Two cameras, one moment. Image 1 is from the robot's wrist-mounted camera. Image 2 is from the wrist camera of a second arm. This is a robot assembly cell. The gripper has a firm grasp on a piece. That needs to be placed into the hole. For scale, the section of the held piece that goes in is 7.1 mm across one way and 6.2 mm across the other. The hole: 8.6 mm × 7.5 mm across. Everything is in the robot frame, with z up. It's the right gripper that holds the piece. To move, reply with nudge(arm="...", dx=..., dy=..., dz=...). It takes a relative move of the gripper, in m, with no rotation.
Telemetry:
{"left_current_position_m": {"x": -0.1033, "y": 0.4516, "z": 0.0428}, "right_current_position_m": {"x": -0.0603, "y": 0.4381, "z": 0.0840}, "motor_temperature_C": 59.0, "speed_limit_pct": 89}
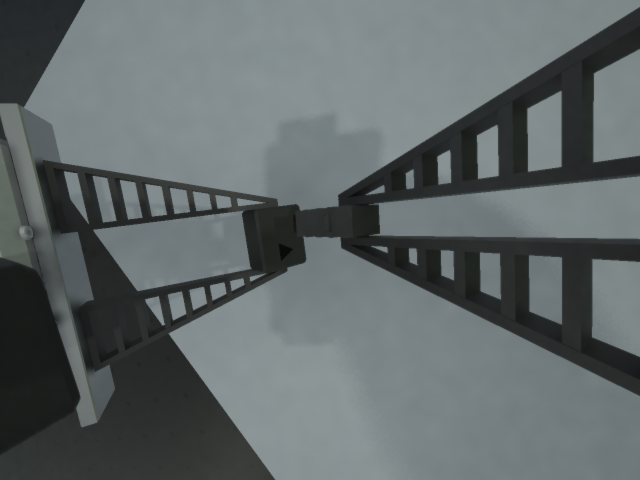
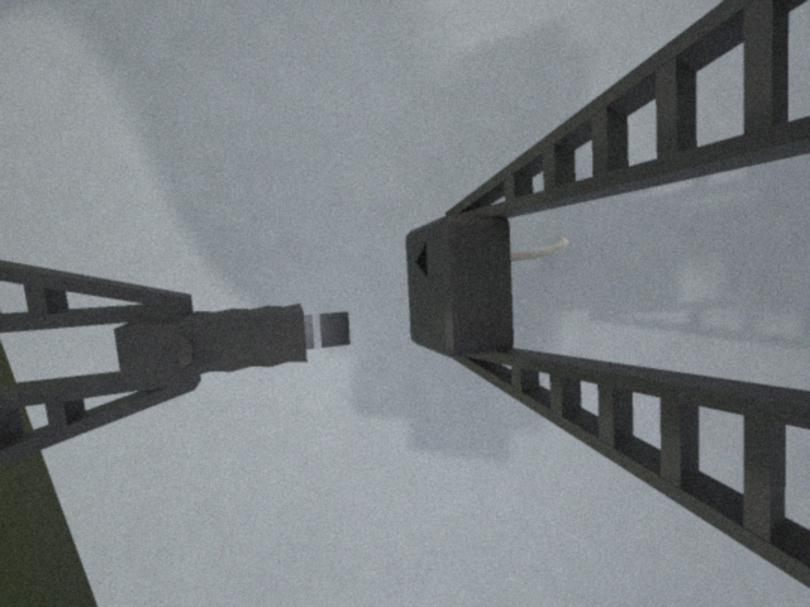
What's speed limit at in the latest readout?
89%

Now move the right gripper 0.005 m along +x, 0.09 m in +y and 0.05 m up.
nudge(arm="right", dx=0.0050, dy=0.0900, dz=0.0500)
